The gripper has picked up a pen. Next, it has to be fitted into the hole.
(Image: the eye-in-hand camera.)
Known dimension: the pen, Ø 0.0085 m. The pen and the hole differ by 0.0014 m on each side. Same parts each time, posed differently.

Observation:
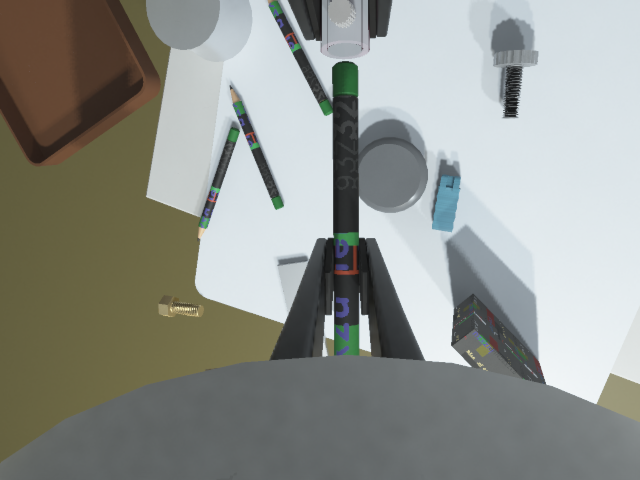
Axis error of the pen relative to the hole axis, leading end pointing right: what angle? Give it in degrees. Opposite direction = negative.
0
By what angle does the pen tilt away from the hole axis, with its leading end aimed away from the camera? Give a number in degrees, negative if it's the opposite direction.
0

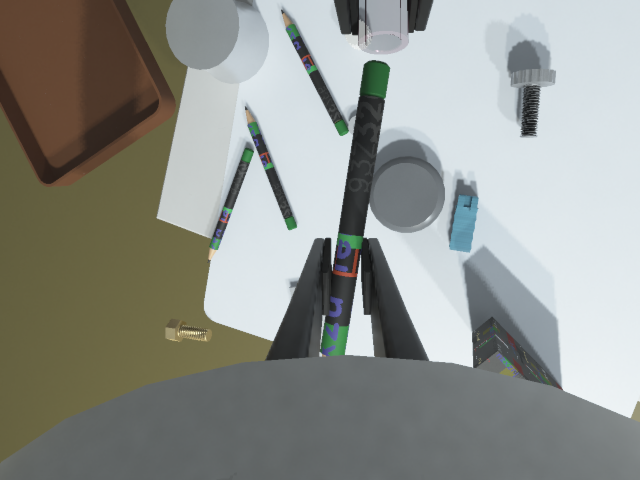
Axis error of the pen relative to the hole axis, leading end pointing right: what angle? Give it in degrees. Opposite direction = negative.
9
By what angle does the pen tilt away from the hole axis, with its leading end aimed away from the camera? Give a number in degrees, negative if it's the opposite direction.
-8
